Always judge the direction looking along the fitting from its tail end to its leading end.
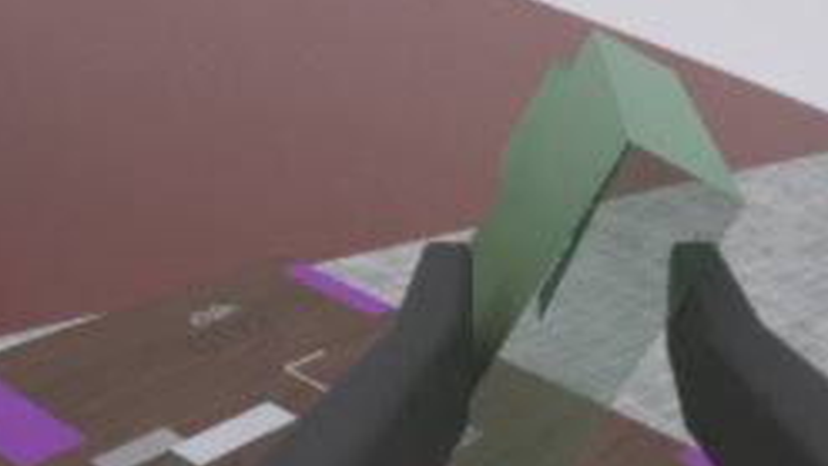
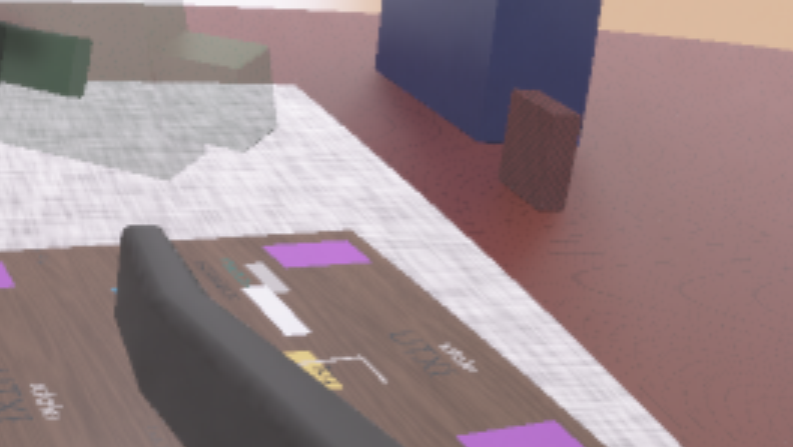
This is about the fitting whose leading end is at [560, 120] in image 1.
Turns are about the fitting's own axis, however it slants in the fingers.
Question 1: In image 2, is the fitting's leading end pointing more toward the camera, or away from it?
Toward
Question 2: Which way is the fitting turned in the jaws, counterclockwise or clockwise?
Clockwise
